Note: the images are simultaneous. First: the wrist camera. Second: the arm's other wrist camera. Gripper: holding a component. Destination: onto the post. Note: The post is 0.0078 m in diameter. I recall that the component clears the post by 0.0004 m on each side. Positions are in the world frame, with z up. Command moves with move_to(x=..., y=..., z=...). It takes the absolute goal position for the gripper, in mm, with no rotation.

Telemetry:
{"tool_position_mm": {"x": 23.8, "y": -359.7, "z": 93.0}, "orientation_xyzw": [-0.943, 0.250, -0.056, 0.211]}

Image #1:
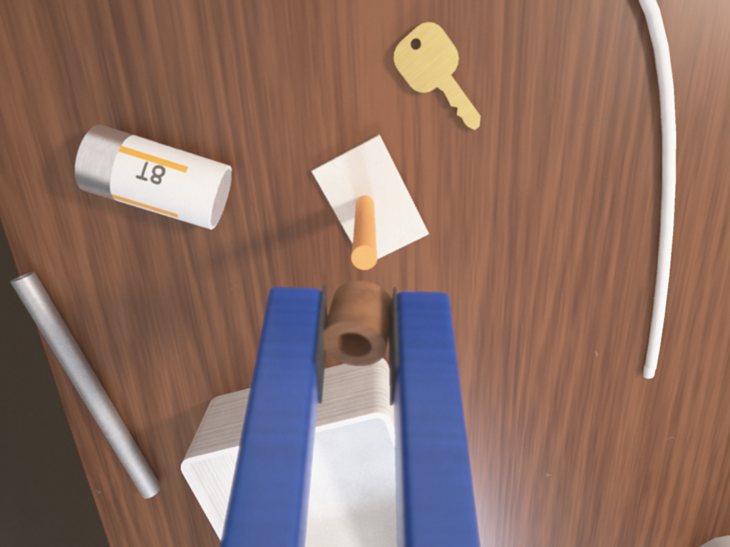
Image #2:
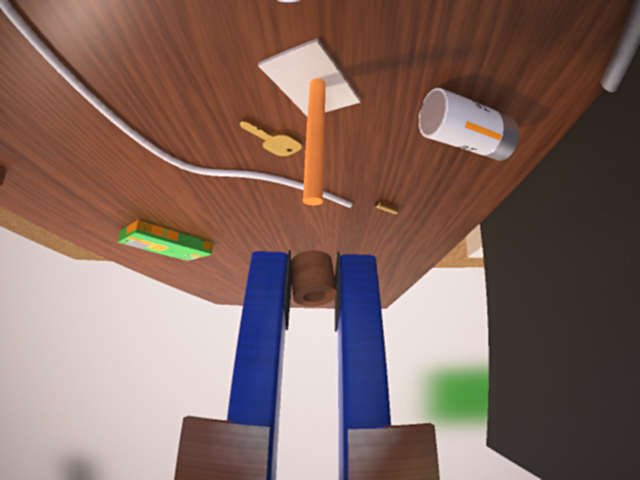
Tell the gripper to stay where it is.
move_to(x=23.8, y=-359.7, z=93.0)
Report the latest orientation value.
[-0.943, 0.250, -0.056, 0.211]
